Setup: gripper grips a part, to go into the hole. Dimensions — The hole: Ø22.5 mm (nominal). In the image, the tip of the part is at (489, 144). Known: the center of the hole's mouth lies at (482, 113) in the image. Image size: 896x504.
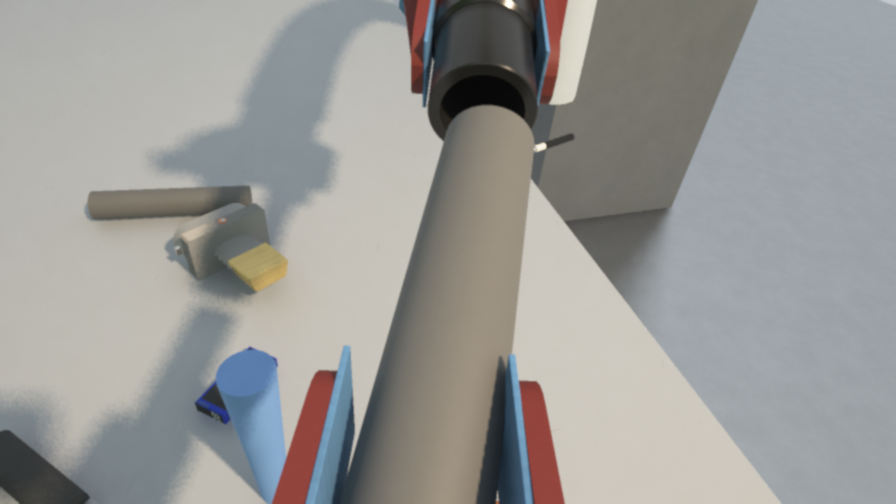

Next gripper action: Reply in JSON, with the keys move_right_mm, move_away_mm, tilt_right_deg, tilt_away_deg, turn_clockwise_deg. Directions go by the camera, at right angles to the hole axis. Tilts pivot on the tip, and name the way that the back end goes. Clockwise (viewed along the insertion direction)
{"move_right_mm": -2.0, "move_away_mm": -0.1, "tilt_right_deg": 6, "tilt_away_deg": 2, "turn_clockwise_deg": 0}
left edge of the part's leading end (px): (445, 140)
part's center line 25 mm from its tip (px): (475, 213)
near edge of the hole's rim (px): (482, 74)
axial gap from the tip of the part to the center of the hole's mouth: 13 mm
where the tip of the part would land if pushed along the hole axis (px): (489, 113)
